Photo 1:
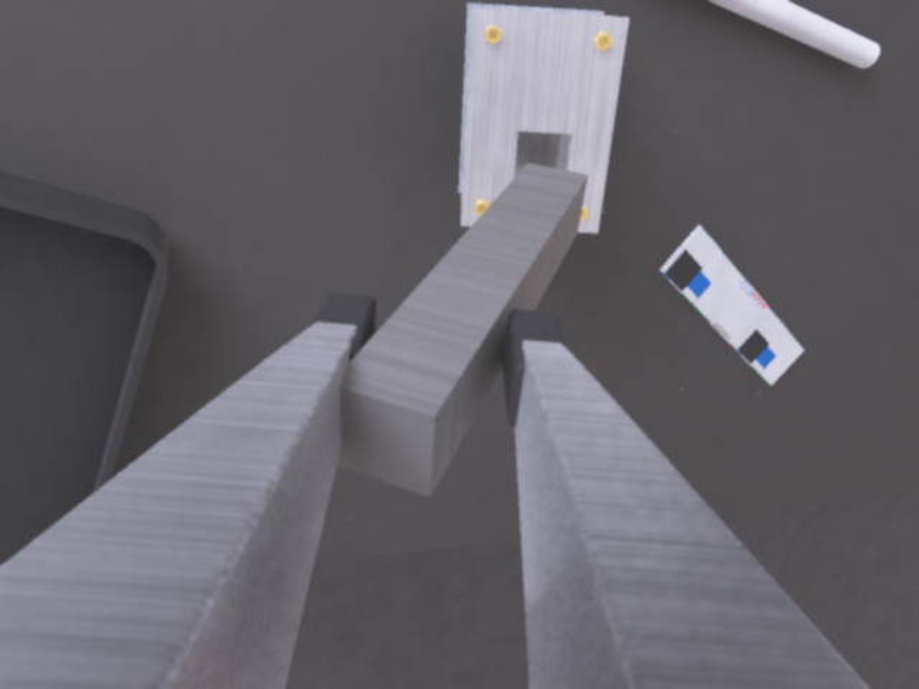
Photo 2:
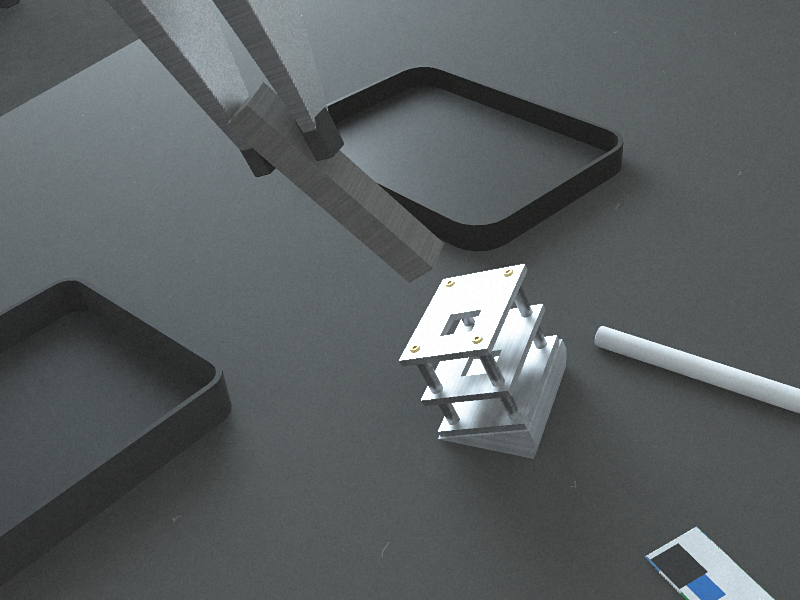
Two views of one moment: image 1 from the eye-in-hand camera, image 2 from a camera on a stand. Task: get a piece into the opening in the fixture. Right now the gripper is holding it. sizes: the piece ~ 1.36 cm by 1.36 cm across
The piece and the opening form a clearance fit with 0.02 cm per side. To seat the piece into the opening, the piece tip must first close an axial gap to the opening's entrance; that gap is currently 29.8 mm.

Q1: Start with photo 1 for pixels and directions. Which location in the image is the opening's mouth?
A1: (542, 160)

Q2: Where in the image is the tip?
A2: (553, 198)

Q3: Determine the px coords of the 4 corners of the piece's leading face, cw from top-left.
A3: (527, 162), (588, 174), (578, 232), (520, 219)

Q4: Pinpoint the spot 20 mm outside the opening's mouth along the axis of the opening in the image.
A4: (550, 177)

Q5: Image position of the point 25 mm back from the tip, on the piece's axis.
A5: (521, 243)

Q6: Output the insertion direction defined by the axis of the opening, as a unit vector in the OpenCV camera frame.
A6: [0.00, -0.45, 0.89]

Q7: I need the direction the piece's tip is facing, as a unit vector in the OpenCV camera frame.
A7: [0.34, -0.52, 0.78]

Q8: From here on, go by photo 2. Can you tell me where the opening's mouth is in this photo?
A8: (460, 322)

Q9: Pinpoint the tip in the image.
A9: (426, 263)

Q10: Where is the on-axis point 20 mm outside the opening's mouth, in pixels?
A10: (439, 280)

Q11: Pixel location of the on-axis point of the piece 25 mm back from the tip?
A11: (377, 219)

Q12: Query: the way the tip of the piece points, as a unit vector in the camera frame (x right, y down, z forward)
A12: [0.72, 0.61, 0.33]

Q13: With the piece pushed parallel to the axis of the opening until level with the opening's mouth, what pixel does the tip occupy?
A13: (458, 326)

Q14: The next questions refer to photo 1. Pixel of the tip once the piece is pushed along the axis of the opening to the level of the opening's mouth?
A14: (540, 168)

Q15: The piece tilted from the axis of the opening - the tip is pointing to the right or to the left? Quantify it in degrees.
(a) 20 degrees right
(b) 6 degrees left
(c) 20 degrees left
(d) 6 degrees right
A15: a

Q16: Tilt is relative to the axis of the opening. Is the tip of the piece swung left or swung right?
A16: It's swung right.

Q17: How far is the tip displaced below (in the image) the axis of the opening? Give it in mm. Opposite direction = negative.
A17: 2

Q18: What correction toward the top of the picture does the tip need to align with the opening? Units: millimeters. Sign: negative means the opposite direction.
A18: 2

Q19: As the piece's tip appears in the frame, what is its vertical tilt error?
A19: Tip tilted up

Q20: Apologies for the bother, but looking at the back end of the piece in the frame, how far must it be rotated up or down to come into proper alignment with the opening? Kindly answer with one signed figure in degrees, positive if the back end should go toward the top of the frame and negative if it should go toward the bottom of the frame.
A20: +6°
